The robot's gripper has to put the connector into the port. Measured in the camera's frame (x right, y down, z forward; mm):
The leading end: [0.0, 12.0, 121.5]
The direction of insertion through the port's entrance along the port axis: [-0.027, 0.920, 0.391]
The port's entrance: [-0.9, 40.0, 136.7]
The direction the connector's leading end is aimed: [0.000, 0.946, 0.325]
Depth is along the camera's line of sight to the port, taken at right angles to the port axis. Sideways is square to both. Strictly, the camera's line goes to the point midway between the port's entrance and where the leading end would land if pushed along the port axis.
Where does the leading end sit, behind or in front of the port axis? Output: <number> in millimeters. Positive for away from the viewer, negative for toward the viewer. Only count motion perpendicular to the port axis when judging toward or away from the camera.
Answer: -3.1
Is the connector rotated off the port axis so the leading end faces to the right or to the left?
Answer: right
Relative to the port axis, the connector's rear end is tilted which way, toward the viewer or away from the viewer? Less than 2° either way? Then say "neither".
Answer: away
